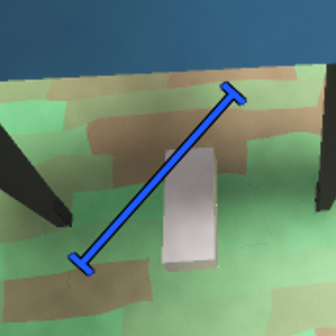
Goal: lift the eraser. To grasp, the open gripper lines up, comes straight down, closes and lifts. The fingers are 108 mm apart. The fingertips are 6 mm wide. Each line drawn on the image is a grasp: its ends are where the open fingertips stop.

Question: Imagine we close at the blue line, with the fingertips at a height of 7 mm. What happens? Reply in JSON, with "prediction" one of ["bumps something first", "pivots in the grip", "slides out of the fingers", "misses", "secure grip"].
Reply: {"prediction": "slides out of the fingers"}
